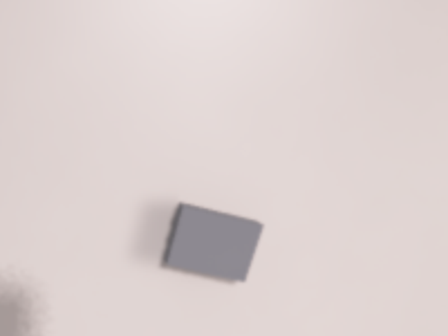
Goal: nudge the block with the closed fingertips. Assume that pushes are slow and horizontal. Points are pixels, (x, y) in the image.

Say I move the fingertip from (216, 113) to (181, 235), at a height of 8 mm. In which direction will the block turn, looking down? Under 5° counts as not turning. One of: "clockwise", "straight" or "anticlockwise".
anticlockwise

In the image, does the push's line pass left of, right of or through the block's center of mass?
Left of it

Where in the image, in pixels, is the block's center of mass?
(212, 242)

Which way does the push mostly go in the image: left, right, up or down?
down
